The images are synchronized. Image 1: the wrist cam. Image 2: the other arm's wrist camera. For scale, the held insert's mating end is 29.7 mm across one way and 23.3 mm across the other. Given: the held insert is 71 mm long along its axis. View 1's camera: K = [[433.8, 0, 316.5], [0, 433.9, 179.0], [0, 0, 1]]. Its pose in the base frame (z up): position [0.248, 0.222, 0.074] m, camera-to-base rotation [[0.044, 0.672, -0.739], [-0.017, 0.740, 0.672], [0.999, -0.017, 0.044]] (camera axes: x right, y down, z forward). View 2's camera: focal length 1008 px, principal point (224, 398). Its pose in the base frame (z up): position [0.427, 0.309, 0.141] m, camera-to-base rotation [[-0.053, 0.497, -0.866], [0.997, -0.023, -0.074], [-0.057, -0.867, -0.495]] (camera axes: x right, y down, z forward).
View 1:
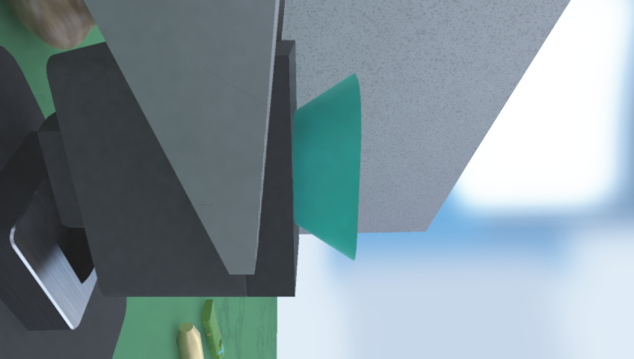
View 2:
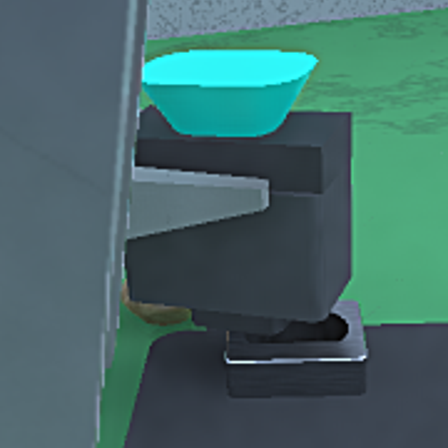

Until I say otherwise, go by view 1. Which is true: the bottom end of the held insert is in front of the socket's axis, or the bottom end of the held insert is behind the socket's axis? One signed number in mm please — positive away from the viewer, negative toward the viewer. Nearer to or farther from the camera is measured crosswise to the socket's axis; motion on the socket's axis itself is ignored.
-5.3

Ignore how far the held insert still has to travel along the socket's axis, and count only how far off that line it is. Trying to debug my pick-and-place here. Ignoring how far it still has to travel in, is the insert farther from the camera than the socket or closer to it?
Closer

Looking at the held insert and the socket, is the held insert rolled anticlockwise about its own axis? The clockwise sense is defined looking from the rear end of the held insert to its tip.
No

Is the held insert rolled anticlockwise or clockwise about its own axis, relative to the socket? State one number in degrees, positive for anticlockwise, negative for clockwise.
-18

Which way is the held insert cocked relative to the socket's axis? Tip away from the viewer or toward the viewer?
Away

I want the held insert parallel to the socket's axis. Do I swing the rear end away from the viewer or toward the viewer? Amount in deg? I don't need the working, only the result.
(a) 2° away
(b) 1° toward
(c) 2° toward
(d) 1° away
a

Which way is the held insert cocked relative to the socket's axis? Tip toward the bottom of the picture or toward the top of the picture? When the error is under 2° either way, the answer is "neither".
neither

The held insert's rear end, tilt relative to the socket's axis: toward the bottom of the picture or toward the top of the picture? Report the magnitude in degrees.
Down, 1°
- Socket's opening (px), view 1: (77, 228)
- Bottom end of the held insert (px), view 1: (68, 167)
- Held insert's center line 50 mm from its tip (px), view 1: (268, 167)
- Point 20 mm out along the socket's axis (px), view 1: (155, 227)
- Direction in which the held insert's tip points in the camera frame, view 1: [-1.00, 0.00, 0.00]
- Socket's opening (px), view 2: (295, 328)
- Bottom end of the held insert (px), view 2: (243, 318)
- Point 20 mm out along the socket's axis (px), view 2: (293, 262)
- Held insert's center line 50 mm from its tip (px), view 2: (230, 149)
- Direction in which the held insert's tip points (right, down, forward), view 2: [0.08, 0.84, 0.53]
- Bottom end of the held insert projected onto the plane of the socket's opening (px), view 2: (243, 319)
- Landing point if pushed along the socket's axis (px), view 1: (66, 167)

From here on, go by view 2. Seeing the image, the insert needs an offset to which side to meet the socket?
The right

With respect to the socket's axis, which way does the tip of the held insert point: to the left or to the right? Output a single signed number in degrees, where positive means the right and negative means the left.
1

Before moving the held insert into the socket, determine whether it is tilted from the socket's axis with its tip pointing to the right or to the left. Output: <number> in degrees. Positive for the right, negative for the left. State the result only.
1
